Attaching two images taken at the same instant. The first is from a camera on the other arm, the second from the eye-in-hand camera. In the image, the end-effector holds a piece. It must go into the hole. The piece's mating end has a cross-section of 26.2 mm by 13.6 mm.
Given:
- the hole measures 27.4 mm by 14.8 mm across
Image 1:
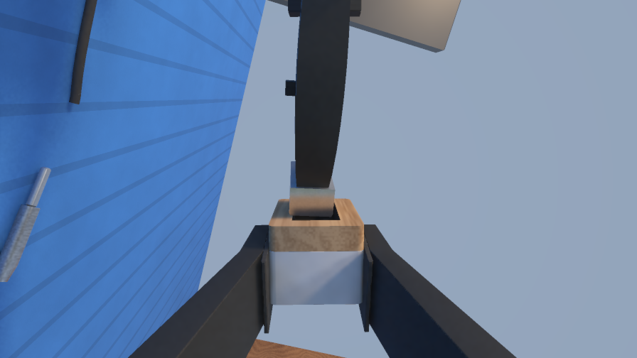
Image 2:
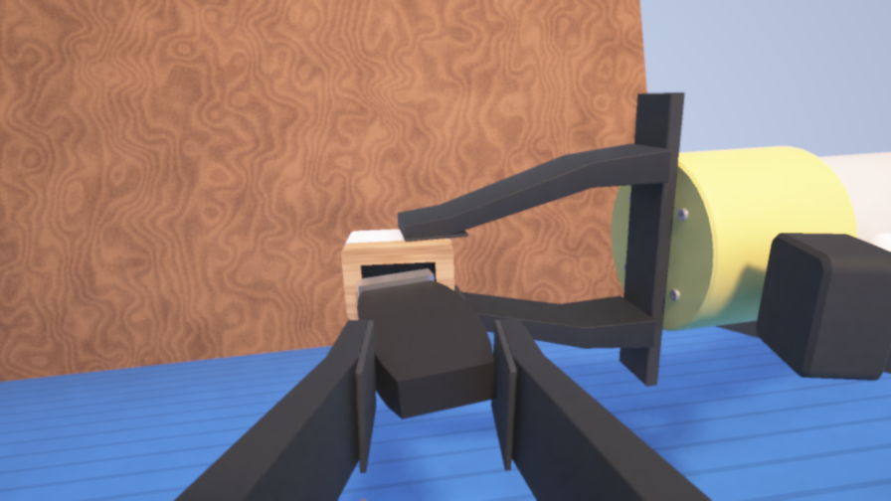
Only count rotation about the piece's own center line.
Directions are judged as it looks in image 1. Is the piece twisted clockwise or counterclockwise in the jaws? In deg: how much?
6° counterclockwise
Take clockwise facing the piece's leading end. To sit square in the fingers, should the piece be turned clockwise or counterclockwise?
Counterclockwise
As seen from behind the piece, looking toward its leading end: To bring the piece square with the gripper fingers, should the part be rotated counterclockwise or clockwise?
Clockwise
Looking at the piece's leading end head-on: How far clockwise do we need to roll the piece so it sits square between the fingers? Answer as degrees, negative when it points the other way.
-6
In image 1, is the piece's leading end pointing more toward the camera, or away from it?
Away
